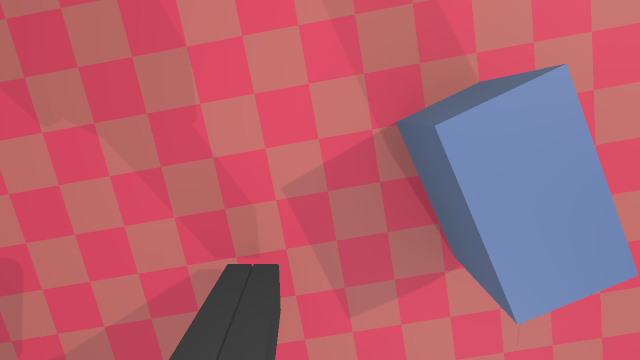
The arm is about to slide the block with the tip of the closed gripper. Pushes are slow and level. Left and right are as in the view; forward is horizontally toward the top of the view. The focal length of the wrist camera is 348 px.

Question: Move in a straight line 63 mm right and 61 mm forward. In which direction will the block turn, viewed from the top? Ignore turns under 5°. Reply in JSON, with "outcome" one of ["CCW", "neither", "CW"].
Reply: {"outcome": "CW"}
